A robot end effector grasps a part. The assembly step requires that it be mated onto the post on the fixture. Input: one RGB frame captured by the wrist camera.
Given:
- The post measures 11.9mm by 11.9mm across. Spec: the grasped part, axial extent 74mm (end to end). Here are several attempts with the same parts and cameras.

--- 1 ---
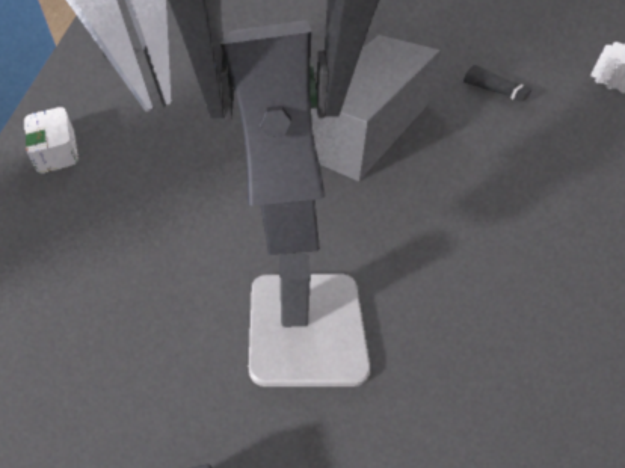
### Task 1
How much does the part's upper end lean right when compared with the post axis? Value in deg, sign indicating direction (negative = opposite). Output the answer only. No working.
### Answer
-6
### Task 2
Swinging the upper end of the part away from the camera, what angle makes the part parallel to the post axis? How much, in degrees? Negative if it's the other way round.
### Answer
-16
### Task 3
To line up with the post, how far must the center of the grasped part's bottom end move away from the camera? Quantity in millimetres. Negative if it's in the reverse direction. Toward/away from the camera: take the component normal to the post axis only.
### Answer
-2.6
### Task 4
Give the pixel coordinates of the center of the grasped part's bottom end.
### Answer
[293, 239]
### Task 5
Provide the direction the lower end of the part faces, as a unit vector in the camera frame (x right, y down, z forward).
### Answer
[0.14, 0.89, 0.44]

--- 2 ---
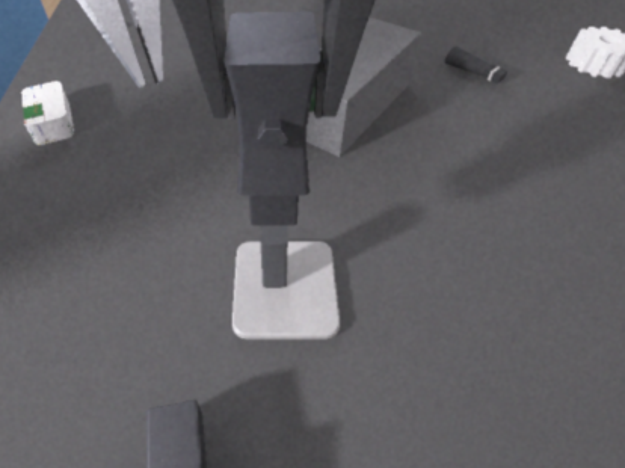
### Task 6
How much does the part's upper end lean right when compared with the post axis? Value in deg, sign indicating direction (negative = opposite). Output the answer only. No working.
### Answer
0
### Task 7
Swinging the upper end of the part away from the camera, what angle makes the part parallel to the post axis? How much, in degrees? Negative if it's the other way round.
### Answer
0
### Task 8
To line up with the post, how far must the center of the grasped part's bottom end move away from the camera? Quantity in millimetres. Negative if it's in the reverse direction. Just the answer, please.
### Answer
0.0
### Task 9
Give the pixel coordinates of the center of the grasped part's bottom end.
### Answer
[273, 208]
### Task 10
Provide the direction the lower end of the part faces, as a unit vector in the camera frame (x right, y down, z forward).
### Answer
[0.02, 0.69, 0.72]

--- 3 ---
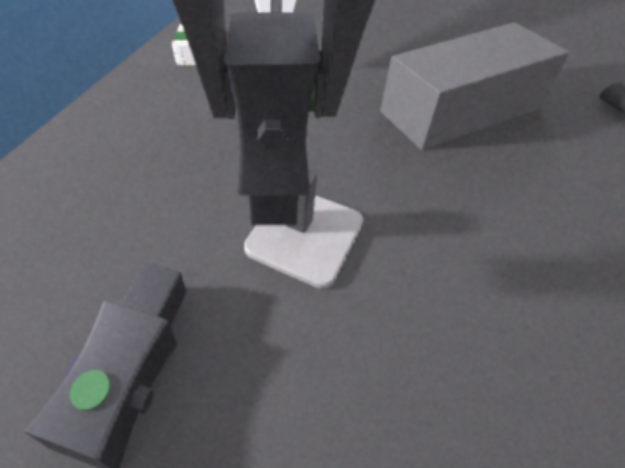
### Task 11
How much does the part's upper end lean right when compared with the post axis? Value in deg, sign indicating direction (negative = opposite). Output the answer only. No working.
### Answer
0
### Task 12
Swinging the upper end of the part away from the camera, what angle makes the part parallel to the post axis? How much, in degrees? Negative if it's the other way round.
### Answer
0
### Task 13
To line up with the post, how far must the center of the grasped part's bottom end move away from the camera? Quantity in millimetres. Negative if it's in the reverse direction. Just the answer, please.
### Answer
31.4
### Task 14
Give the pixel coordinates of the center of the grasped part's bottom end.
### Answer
[273, 208]
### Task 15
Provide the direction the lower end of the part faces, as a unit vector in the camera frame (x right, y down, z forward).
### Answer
[0.02, 0.69, 0.72]

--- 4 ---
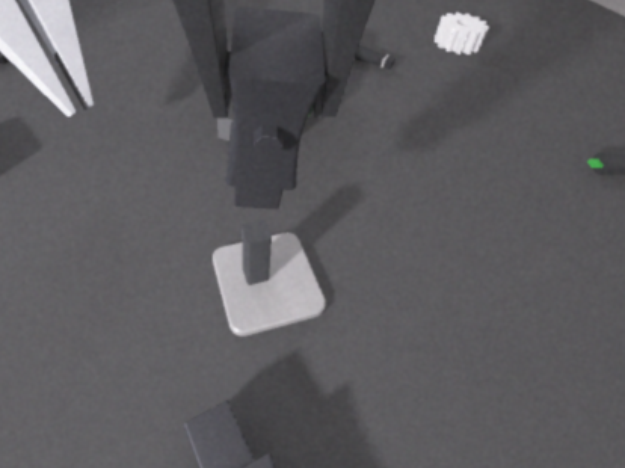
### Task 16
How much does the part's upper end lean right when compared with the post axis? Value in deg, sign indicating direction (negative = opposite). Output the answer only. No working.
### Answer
4
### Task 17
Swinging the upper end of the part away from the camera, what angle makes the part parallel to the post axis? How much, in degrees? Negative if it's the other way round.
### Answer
11
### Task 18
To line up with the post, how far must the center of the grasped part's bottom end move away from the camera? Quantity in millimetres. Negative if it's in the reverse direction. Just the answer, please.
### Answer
0.1
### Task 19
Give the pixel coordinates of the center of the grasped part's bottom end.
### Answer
[257, 189]
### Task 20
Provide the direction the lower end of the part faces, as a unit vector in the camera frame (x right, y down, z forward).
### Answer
[-0.09, 0.55, 0.83]

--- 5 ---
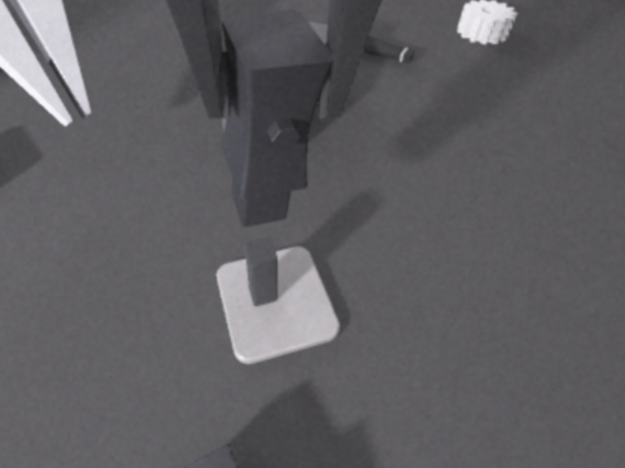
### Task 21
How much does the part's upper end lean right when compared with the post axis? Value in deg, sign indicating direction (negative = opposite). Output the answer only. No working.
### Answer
5
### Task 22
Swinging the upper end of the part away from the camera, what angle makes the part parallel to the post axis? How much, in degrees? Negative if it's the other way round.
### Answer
1
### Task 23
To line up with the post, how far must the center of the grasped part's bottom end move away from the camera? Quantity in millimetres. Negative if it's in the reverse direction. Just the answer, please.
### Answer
-9.1
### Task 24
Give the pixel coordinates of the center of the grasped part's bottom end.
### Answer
[258, 206]
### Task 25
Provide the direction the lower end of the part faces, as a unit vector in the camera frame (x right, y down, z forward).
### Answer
[-0.07, 0.68, 0.73]

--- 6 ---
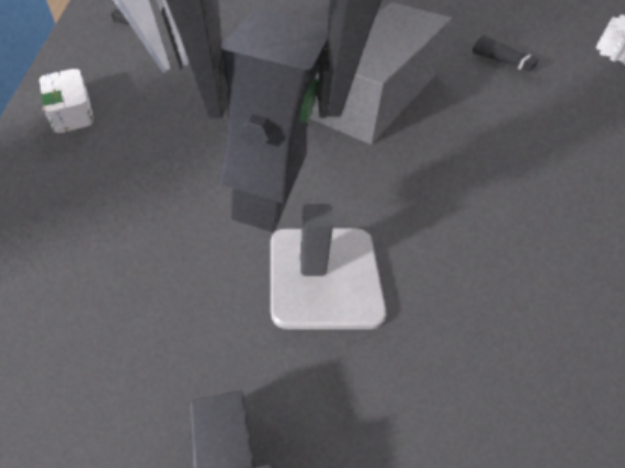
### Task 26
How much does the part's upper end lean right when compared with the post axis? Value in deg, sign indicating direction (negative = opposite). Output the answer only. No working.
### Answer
6
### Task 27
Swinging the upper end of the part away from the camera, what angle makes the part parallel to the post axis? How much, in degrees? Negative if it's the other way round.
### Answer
-1
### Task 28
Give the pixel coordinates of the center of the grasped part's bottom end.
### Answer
[259, 210]
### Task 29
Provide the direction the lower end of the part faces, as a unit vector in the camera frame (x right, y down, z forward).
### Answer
[-0.09, 0.70, 0.70]
